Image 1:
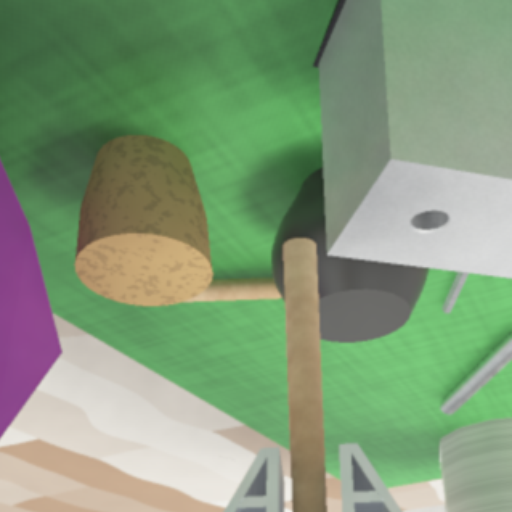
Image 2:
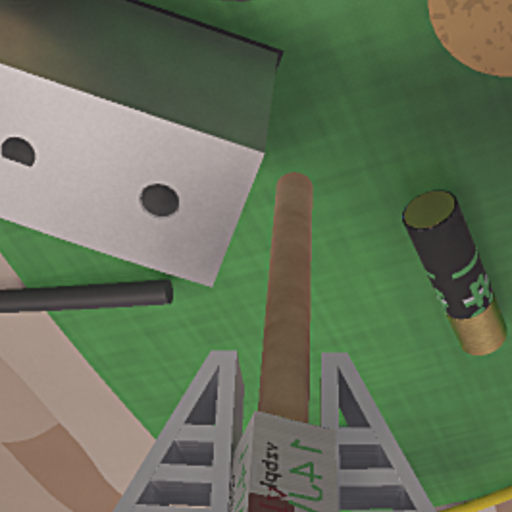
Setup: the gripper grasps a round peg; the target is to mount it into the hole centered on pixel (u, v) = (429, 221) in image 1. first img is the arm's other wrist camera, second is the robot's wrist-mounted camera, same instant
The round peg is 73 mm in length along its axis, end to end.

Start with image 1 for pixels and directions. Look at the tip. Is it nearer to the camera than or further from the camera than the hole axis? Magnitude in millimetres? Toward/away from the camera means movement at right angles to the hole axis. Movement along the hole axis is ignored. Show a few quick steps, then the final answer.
Image 1: tip at (299, 246), hole at (429, 221)
Image 2: tip at (294, 187), hole at (159, 201)
Let g be the gap along the axis, d the offset away from image 1's camera, and s the offset to the right in image 1
s ≈ -24.9 mm
In image 1 it looks 1.5 mm out along the axis: 0.87 g + 0.49 d + 0.05 s = 1.5
In image 2 it looks -9.4 mm out along the axis: 0.59 g - 0.75 d + 0.31 s = -9.4
Solving: g = 1.3 mm, d = 3.3 mm
Answer: Further, 3.3 mm
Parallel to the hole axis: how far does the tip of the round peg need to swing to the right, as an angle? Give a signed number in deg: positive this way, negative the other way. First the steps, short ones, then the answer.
Tip at (299, 246)
50 mm back along its center line: (309, 501)
If it were straight, that would be at (309, 501)
The difference has a component of 0.0 px to the left
At about 5.49 px/mm, that's 0.0 / 5.49 = 0.0 mm
Its back end leans asin(0.0 / 50) = 0° that way
Answer: 0
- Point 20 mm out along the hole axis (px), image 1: (437, 322)
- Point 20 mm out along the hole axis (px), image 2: (138, 271)
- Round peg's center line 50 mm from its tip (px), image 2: (283, 406)
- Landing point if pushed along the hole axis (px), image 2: (294, 183)
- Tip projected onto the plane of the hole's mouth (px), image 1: (299, 240)
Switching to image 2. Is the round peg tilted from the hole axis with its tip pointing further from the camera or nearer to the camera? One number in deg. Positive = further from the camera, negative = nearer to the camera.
0
